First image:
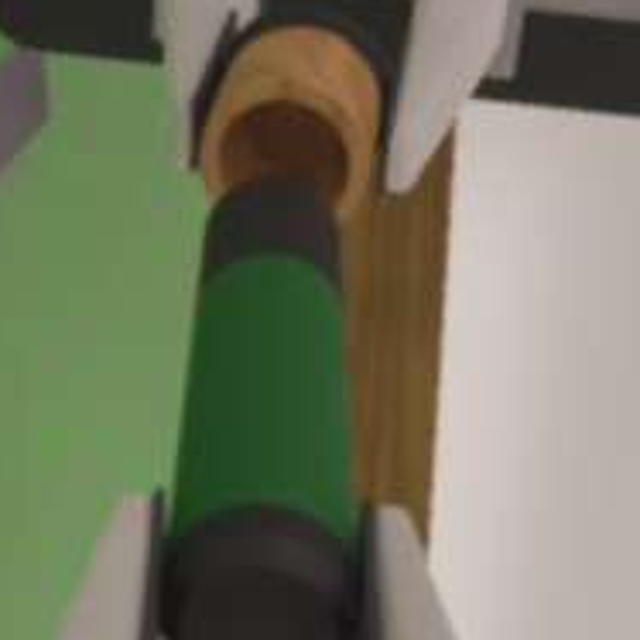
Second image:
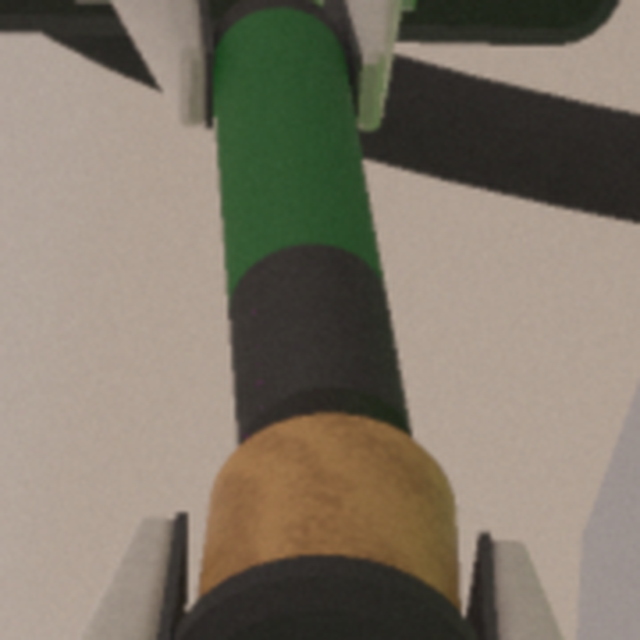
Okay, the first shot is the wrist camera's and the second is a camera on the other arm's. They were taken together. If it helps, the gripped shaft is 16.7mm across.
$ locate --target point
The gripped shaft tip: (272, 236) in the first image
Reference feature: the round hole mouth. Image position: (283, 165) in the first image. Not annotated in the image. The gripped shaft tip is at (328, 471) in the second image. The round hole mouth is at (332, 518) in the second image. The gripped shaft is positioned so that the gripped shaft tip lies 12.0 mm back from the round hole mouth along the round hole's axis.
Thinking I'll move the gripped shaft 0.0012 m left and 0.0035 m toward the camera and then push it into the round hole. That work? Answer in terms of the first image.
No. Tilt the gripped shaft's tail end 5.5 degrees left and 5.6 degrees away from the camera, pivoting on its leading end. Then make that move, and slide it straight in.
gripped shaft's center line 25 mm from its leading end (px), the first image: (269, 326)
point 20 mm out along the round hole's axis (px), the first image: (261, 237)
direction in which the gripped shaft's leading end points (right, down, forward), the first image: [0.01, -0.60, 0.80]
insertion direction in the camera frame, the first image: [0.13, -0.65, 0.75]
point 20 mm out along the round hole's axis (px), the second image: (337, 390)
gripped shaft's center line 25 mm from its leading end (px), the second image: (308, 312)
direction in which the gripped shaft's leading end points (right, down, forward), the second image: [0.08, 0.74, -0.67]
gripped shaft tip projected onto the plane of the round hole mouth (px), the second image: (324, 551)
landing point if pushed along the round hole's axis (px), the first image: (284, 193)
